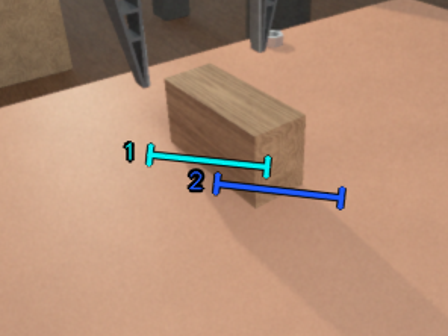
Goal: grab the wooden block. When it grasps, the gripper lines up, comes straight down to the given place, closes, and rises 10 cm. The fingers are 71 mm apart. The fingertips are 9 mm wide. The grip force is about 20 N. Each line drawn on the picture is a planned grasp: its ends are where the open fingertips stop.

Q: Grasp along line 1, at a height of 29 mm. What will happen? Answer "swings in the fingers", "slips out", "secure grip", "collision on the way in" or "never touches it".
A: collision on the way in
